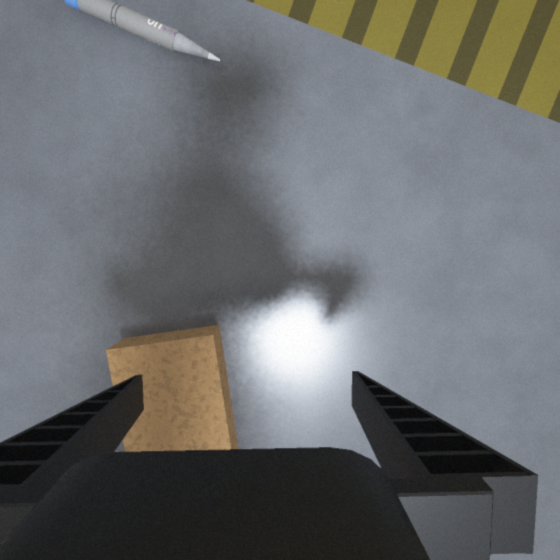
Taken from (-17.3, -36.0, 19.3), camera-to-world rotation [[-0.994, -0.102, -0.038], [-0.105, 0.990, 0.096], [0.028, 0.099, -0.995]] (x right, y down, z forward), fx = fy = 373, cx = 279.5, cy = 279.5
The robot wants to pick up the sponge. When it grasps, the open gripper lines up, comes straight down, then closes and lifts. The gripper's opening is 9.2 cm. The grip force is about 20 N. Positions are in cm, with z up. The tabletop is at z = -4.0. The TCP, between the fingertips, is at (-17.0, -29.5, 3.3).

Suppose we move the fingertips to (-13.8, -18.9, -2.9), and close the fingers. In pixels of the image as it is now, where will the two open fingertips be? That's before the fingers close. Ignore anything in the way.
(111, 510) and (258, 506)

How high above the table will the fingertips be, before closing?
1.1 cm

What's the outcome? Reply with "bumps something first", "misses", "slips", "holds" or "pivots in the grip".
misses
